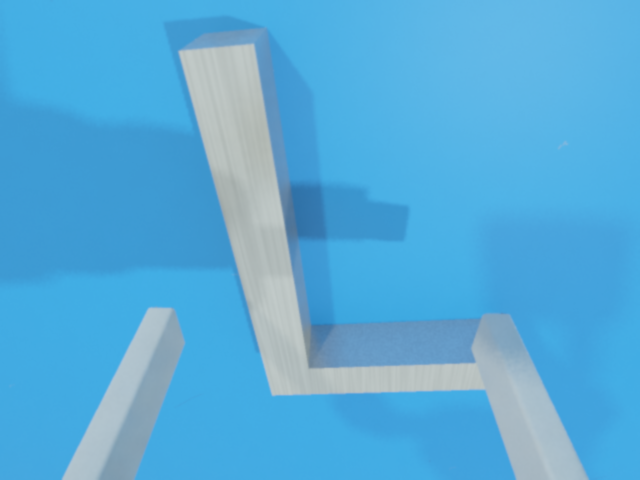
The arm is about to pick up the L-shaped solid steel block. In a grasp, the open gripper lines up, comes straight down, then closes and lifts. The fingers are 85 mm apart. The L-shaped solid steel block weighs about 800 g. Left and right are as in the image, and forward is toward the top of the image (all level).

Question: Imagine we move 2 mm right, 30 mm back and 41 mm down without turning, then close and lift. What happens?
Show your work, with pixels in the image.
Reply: Open fingertips: (229, 296) and (433, 300)
Their height above the table: 8 mm
Way in: clear.
The fingers overlap it by 16 mm from their tips.
Width at the pads: 19 mm
Once gripped, the pads press on it head-on.
Weight: about 800 g
Center of mass: (327, 296), 20 mm horizontally from the middle of where it's gripped
The pads can hold that.
Answer: It's held firmly, and lifts cleanly.

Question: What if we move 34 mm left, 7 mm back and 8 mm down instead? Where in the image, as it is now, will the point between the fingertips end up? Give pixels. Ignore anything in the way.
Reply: (220, 318)

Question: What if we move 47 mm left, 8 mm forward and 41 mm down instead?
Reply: (199, 221)
